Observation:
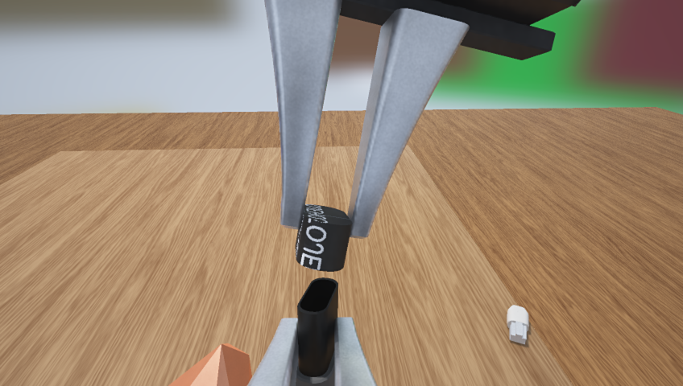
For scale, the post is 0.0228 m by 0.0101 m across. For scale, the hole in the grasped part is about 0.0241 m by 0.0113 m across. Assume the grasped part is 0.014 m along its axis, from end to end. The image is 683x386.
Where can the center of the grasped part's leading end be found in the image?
(318, 256)
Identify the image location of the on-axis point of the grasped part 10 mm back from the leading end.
(323, 226)
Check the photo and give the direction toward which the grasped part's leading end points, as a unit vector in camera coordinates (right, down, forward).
[-0.18, 0.97, 0.13]
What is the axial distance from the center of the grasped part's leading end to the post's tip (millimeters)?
14 mm
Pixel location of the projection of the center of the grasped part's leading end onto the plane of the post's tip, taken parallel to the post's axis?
(318, 294)
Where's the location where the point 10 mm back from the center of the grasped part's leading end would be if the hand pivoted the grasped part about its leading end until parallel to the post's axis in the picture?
(318, 227)
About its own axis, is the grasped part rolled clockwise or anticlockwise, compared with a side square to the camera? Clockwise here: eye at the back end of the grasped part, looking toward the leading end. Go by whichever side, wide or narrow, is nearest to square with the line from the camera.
Anticlockwise
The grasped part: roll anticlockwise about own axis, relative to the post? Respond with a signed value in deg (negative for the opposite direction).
20.2
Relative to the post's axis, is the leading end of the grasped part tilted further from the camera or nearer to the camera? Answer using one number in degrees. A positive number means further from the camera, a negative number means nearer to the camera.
-8.6
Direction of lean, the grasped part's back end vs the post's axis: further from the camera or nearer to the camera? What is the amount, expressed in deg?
Further, 8.6°
